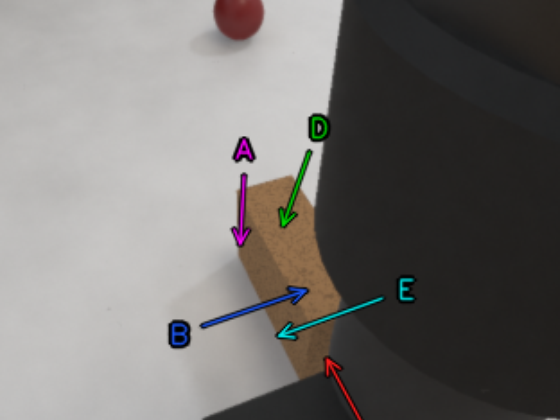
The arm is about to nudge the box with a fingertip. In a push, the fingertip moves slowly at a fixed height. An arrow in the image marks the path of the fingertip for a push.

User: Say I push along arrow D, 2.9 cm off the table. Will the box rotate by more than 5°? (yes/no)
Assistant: yes
